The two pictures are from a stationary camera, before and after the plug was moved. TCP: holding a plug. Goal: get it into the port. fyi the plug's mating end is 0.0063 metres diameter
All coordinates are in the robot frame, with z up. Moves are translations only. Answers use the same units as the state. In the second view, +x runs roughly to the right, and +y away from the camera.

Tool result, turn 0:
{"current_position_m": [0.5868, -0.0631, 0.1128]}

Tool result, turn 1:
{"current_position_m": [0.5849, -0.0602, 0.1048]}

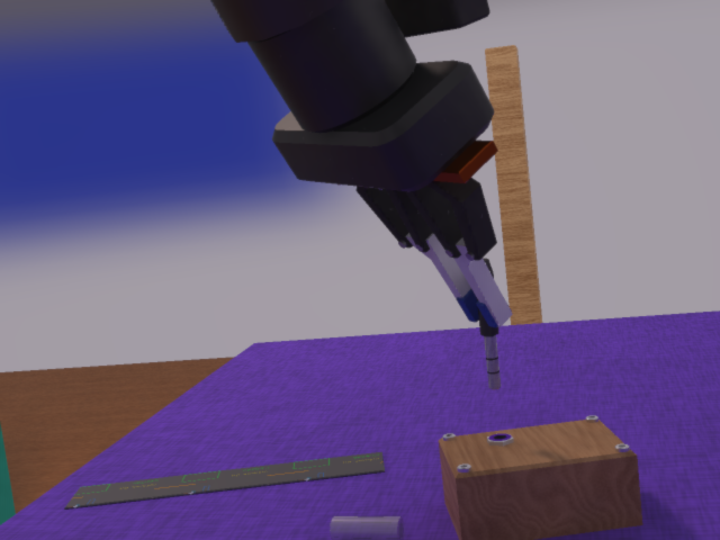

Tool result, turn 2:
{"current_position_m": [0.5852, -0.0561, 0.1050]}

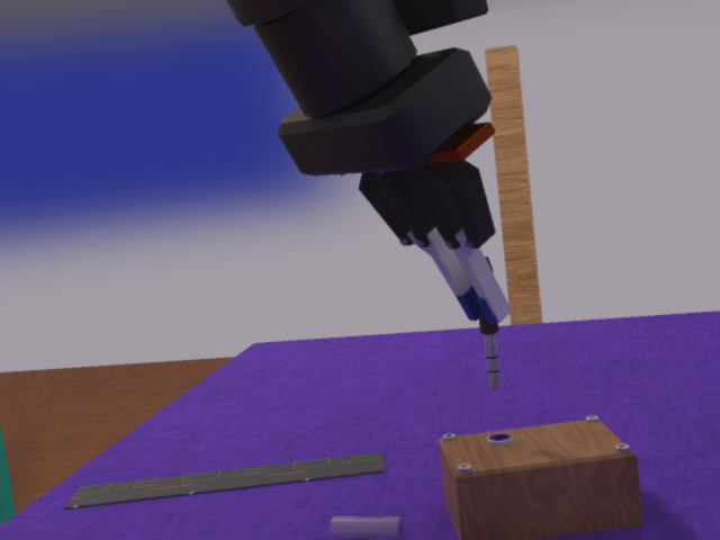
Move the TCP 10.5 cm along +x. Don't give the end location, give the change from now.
[0.1050, 0.0000, 0.0000]
